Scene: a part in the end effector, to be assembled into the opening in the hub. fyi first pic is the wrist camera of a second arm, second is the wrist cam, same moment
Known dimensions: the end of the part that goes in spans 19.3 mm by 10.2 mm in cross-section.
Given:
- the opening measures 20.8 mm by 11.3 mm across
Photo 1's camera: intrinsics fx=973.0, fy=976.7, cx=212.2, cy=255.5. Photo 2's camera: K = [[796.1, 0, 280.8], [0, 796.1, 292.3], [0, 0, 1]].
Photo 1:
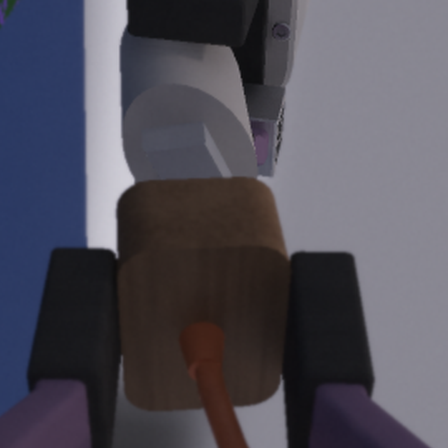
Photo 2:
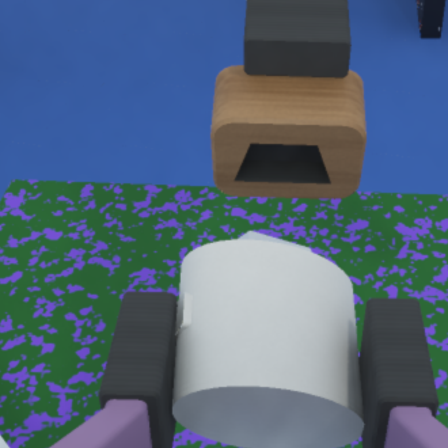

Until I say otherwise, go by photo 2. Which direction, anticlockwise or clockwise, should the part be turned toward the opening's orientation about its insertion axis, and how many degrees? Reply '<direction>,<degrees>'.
anticlockwise,25
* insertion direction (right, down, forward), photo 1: [0.09, 0.64, -0.76]
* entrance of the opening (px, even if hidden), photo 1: [192, 264]
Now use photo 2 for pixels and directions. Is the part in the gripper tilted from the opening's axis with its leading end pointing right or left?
left
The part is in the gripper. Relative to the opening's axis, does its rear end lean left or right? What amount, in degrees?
2° right
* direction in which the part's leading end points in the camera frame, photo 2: [-0.02, -0.82, 0.57]
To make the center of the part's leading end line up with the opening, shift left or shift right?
right
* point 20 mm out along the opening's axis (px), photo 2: [281, 240]
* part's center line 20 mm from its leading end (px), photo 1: [186, 115]
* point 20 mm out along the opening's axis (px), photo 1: [183, 186]
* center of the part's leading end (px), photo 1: [193, 180]
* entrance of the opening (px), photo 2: [283, 164]
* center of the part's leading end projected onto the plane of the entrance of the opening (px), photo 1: [206, 275]
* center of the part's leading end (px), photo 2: [268, 254]
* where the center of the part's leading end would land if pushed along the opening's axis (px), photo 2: [271, 156]
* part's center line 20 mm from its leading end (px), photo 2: [269, 346]
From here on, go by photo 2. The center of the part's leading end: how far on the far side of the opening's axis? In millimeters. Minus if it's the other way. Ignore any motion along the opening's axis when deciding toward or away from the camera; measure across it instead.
-2.0
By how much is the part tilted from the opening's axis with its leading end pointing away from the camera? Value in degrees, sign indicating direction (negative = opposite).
0
